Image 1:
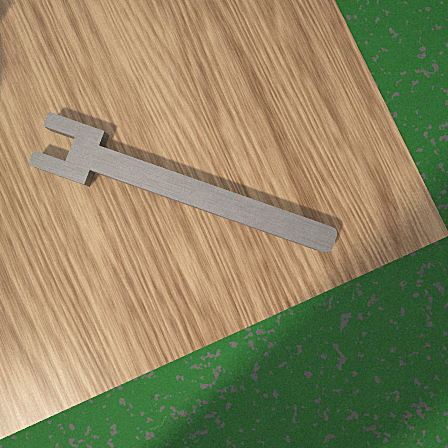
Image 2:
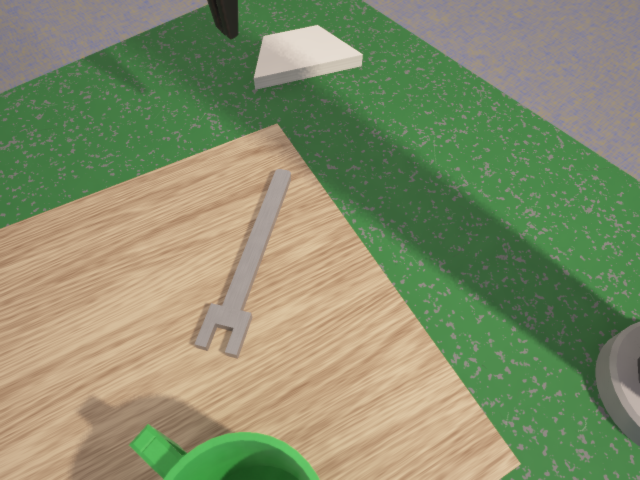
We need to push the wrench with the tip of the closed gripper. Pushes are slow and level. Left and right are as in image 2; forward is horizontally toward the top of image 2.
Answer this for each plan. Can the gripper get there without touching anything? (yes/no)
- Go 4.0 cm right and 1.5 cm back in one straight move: yes
